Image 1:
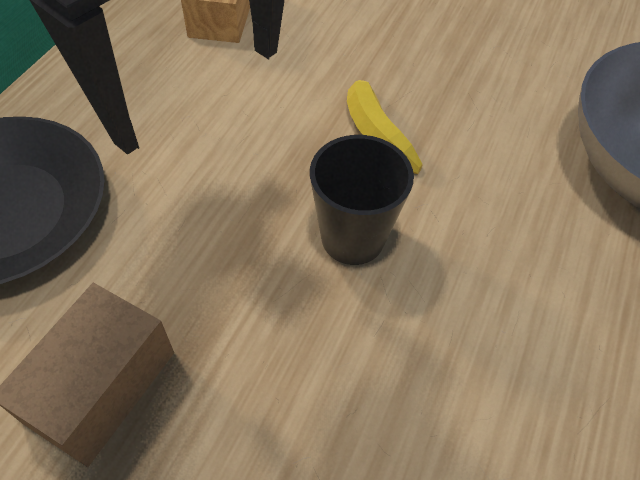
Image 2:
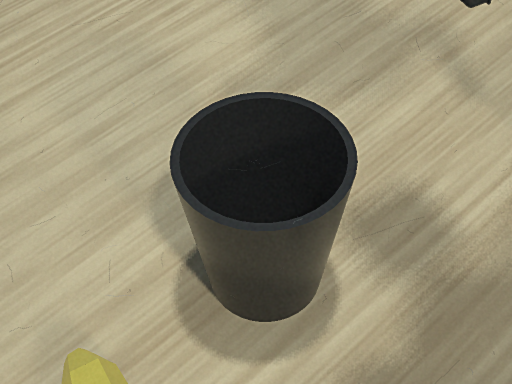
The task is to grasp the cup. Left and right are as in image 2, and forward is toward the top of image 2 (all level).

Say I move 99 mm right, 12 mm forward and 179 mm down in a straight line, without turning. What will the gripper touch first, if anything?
The box
